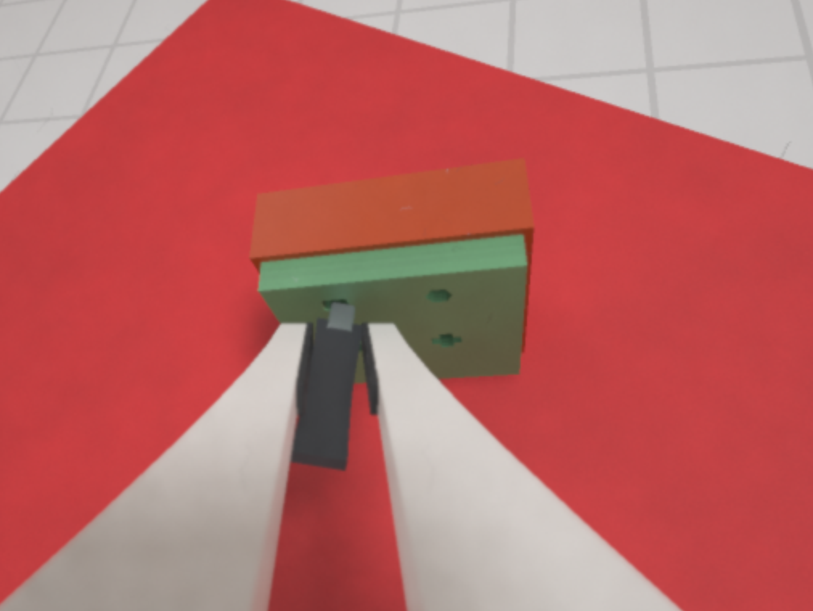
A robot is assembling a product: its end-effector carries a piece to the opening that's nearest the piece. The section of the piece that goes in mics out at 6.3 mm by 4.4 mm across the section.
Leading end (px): (342, 310)
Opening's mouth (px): (335, 305)
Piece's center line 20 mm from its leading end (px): (333, 365)
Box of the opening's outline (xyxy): [320, 299, 349, 310]
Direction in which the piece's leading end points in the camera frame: [0.11, -0.68, 0.73]
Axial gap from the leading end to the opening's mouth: 1.2 mm
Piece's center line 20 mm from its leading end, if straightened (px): (339, 381)
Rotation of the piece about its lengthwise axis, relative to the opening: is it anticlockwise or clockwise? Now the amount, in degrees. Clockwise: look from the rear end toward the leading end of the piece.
Unclear from this view: somewhere between 45 deg clockwise and 14 deg clockwise. A closer look or another angle would help.
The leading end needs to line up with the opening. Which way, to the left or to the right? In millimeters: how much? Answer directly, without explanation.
1.9 mm left
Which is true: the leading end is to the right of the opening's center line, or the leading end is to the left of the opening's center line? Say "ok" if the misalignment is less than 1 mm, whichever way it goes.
Right
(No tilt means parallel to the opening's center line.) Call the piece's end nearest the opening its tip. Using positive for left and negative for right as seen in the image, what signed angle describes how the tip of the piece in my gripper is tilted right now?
-5°
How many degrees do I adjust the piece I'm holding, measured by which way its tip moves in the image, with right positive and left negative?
-5°
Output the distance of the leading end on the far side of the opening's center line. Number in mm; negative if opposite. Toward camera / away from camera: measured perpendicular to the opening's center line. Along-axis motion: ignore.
0.2
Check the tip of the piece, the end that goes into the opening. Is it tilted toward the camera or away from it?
Away from it
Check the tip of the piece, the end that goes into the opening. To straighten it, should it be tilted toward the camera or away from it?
Toward the camera
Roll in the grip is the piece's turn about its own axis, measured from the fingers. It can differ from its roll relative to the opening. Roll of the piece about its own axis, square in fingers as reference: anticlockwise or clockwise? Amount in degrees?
Unclear from this view: probably between 22 deg clockwise and 9 deg anticlockwise. I'd look again from closer, or from another side.
